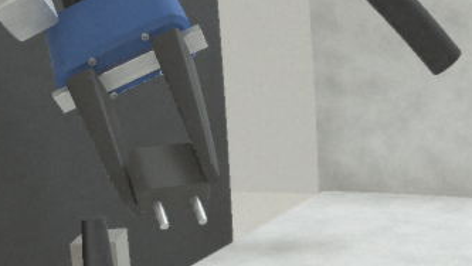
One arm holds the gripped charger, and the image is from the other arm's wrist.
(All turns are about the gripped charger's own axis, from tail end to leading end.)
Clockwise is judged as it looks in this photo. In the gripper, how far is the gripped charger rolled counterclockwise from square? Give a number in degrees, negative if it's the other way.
-27
